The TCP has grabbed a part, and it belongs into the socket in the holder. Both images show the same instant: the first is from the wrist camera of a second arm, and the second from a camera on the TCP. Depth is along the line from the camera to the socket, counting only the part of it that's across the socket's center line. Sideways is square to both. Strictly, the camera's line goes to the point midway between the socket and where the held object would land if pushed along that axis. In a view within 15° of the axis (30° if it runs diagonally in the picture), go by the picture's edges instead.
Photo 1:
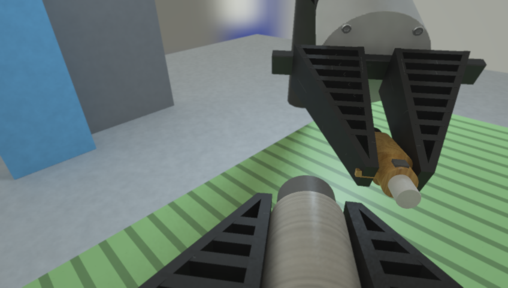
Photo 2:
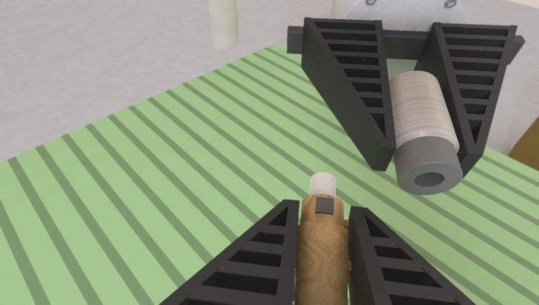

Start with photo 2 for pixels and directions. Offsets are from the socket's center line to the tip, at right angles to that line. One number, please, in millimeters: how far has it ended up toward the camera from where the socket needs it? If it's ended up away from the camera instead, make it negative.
+11 mm
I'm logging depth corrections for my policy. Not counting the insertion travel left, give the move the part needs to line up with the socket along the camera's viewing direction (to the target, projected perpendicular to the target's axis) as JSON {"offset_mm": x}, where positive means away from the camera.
{"offset_mm": 11}
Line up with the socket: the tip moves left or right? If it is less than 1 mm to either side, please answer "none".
right
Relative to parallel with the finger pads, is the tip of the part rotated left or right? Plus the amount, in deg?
0 degrees
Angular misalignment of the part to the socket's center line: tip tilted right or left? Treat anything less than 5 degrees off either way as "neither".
neither
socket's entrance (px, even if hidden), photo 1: (305, 199)
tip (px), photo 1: (408, 199)
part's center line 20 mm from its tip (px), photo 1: (391, 170)
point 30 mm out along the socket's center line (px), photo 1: (303, 158)
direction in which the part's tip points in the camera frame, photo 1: [-0.14, 0.42, -0.90]
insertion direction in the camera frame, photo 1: [-0.14, 0.42, -0.90]
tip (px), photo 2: (322, 178)
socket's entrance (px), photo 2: (429, 180)
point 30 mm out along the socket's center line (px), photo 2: (450, 272)
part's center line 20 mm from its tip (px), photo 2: (321, 236)
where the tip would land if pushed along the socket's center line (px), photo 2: (323, 168)
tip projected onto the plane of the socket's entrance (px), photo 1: (413, 206)
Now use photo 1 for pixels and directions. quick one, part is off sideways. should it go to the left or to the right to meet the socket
to the left
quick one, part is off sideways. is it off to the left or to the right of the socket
to the right
